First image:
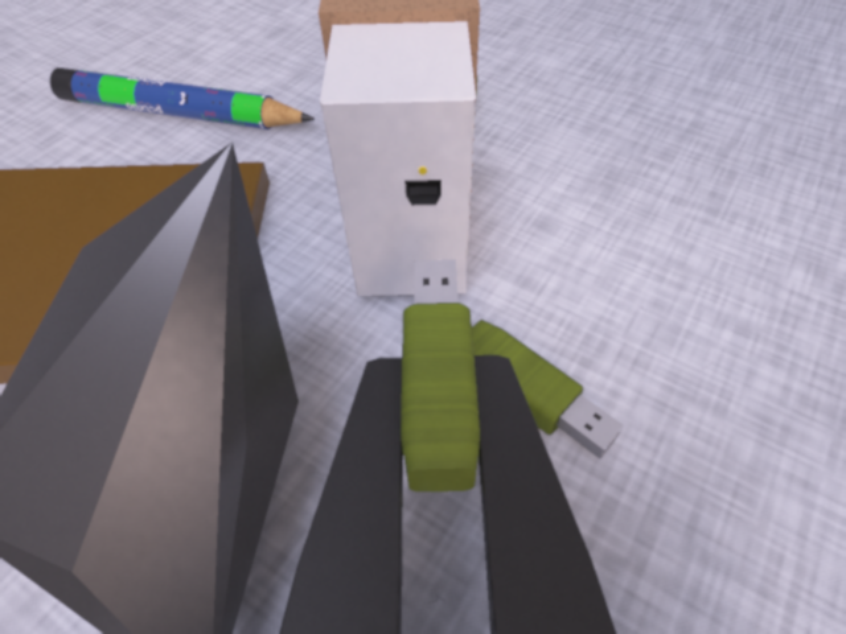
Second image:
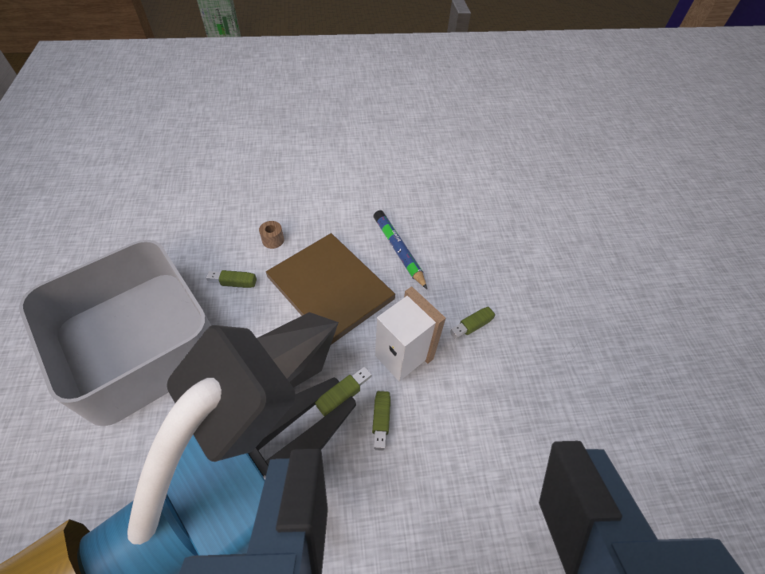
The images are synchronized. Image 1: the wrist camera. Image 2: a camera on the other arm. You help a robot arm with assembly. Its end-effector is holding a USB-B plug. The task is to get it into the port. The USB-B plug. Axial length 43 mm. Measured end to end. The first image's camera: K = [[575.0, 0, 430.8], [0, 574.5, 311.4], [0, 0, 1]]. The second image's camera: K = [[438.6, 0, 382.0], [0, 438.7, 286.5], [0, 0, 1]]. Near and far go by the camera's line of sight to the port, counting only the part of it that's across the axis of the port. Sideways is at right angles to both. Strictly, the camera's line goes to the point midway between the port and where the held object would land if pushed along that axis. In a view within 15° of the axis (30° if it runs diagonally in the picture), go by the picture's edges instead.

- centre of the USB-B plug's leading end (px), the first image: [435, 271]
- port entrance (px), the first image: [423, 193]
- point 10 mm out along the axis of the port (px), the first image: [424, 223]
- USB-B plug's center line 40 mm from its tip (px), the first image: [441, 464]
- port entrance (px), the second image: [392, 351]
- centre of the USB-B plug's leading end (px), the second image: [368, 372]
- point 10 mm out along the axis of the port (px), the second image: [382, 359]
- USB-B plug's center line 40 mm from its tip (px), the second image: [323, 407]
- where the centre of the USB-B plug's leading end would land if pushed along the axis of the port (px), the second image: [394, 351]
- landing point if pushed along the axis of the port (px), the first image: [432, 185]
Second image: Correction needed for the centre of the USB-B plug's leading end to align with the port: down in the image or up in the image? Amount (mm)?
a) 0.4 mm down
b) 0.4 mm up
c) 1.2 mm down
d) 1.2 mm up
d
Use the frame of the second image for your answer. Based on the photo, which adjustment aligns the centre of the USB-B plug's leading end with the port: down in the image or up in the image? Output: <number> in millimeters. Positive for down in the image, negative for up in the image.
-1.2
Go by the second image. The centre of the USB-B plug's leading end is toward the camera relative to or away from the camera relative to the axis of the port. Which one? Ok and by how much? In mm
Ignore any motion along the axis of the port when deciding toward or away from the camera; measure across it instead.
toward, 2.8 mm
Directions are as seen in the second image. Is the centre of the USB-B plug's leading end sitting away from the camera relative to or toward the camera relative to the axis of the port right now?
toward
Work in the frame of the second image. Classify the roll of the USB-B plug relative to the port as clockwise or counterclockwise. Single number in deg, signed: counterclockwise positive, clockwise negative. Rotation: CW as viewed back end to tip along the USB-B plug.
0
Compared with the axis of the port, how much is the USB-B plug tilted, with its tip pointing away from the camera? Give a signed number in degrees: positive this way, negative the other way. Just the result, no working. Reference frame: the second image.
0
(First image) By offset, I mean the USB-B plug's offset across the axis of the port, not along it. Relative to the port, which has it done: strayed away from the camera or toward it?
toward
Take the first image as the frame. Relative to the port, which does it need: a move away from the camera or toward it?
away
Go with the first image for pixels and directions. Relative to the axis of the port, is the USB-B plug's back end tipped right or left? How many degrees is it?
0 degrees
